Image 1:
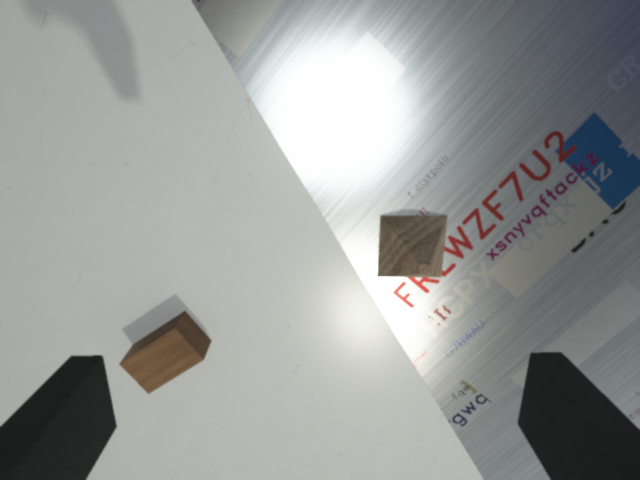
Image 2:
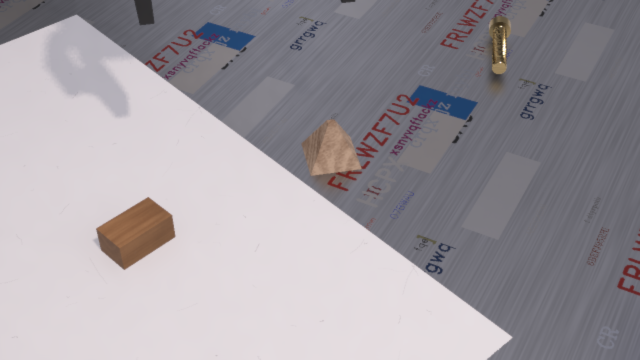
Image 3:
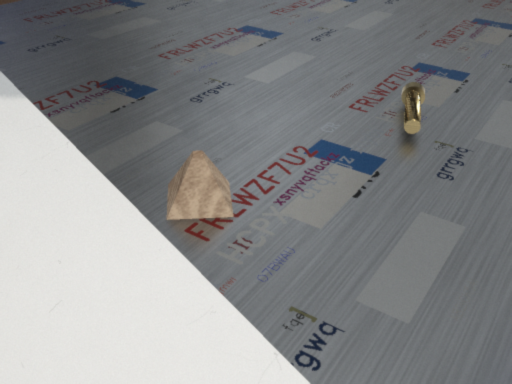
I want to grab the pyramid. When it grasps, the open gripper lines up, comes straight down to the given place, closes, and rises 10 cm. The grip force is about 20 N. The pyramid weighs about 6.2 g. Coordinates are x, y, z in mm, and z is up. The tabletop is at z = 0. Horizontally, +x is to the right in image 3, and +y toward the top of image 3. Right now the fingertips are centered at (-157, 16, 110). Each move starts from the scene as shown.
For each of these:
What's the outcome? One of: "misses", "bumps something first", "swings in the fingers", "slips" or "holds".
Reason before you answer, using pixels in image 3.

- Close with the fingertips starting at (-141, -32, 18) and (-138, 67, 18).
Open fingertips: (113, 227) and (158, 122)
Their height above the table: 18 mm
Way in: clear.
Between the pads: nothing. They close 11 mm to the side of it.
Answer: misses

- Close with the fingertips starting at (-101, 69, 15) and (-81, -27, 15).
Open fingertips: (224, 126) and (262, 230)
Their height above the table: 15 mm
Way in: clear.
Between the pads: nothing. They close 1 mm to the side of it.
Answer: misses
